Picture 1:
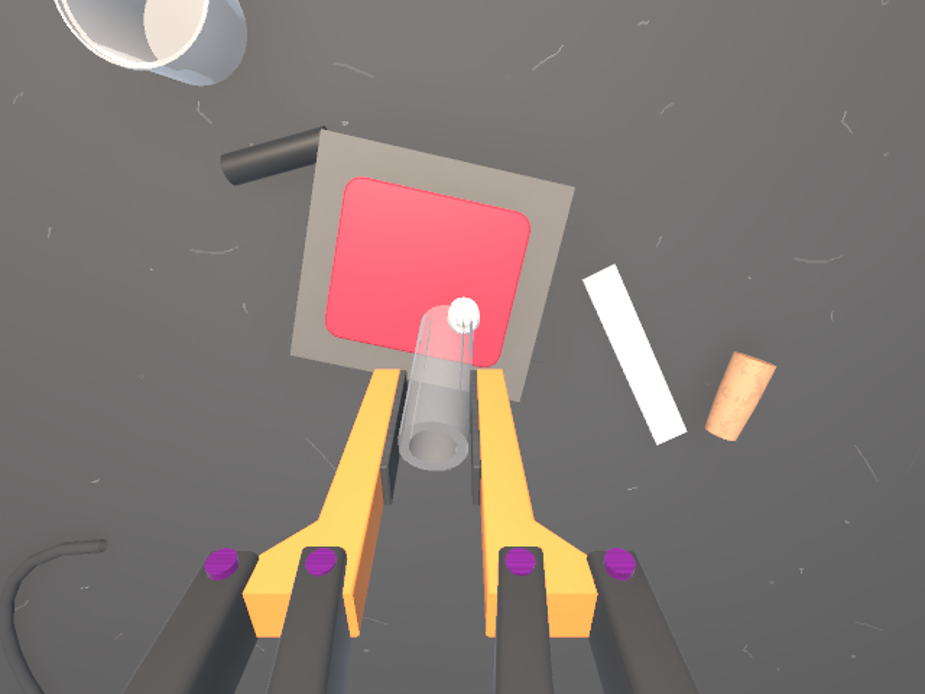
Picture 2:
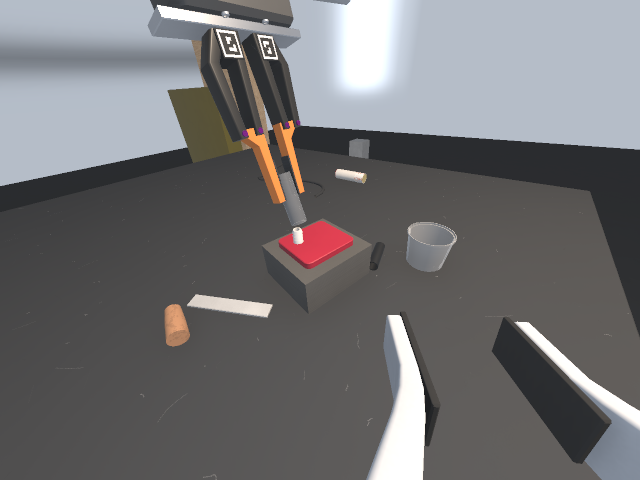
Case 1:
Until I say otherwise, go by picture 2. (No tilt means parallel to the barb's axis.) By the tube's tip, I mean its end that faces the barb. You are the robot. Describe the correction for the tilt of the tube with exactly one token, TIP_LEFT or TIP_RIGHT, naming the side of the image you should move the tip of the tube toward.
TIP_LEFT
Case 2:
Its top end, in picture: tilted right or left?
left
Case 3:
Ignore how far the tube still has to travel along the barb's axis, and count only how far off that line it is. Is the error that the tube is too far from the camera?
Yes
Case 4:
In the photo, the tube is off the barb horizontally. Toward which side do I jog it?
The left side
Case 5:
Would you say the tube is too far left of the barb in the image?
No
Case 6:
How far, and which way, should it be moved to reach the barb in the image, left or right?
3.0 mm left
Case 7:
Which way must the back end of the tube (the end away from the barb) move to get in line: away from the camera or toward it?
Toward it
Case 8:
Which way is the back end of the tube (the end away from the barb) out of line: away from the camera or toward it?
Away from the camera
